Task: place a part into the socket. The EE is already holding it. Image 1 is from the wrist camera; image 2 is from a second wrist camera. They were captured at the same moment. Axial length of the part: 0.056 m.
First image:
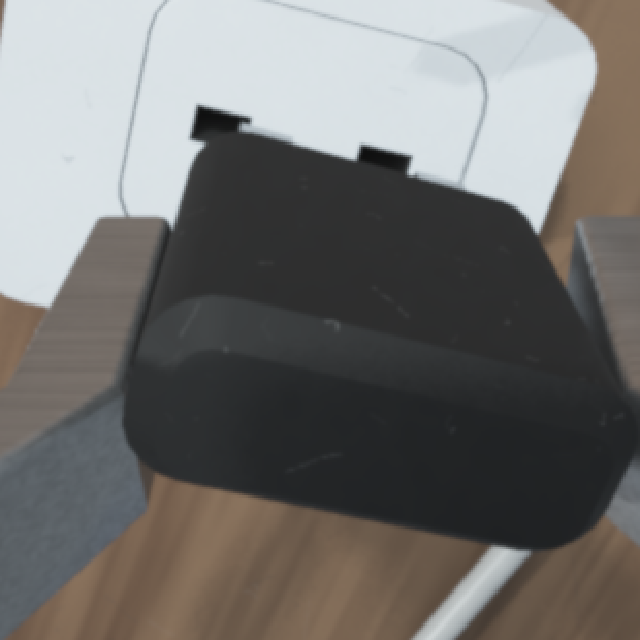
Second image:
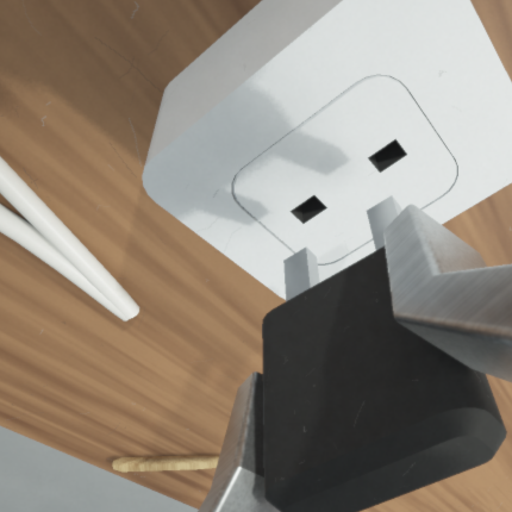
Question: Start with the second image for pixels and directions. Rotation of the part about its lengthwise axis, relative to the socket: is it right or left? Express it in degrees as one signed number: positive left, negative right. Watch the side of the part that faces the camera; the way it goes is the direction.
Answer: -2
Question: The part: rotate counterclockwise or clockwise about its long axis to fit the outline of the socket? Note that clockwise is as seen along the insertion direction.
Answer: Counterclockwise
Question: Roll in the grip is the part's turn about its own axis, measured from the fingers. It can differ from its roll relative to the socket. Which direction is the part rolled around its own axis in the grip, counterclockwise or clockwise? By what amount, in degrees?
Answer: Clockwise, 18 degrees
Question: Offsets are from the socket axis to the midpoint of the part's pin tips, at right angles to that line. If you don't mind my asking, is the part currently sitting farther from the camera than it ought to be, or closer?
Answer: farther
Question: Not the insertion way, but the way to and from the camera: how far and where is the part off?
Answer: 4.8 mm too far from the camera
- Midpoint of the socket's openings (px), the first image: (302, 147)
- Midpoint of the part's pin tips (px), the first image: (350, 167)
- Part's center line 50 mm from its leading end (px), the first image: (382, 403)
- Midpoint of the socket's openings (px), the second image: (346, 183)
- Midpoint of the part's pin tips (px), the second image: (340, 233)
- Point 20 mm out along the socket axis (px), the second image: (359, 242)
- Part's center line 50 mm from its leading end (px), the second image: (377, 444)
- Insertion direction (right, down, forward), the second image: [-0.12, -0.71, 0.69]
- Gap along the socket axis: 10.6 mm
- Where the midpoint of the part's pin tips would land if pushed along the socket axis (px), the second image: (335, 203)
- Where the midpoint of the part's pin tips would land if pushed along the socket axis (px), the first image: (346, 138)
